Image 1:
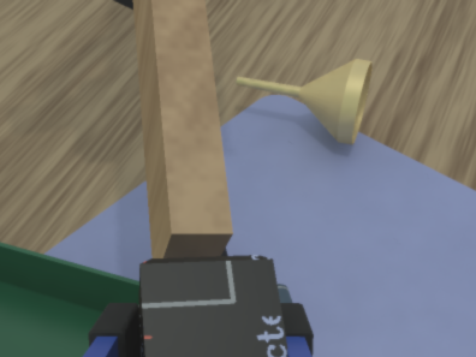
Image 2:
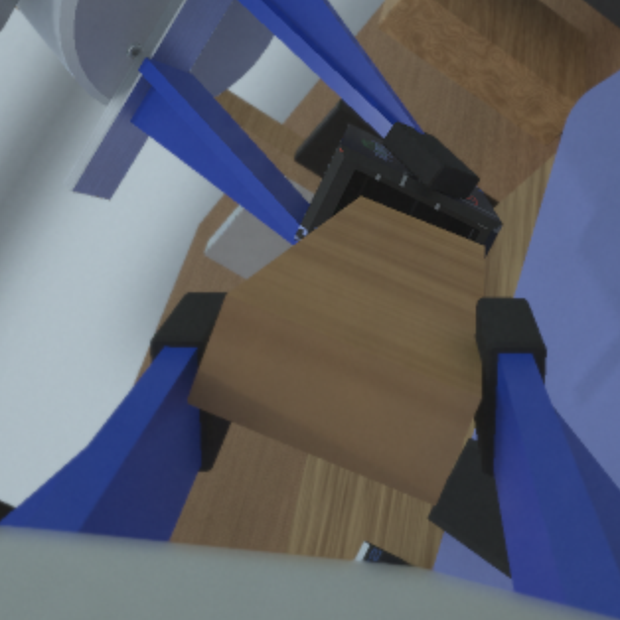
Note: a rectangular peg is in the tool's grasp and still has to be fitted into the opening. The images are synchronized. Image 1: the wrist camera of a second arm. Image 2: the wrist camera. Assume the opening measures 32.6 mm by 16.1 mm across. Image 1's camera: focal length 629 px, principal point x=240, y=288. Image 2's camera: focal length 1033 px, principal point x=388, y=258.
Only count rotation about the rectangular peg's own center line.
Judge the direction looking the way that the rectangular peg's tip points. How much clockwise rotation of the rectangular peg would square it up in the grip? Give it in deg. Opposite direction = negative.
-21
